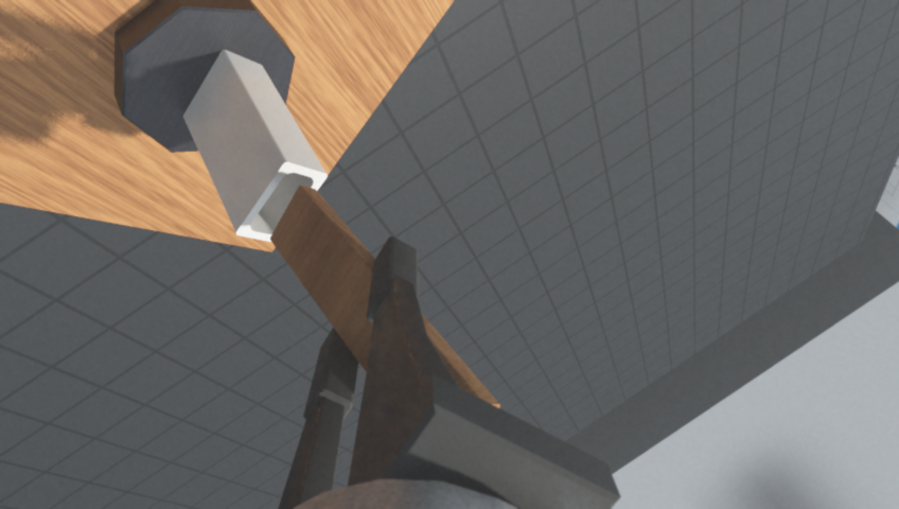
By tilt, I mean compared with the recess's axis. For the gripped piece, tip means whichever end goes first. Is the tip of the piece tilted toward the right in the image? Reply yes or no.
no
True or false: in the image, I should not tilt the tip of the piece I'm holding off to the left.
True
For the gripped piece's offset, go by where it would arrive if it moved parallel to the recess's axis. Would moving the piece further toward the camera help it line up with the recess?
No
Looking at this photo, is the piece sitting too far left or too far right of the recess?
It's sitting too far right.
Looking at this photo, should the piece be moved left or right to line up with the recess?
It should be moved left.
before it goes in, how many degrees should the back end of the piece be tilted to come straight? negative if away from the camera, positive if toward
-6°
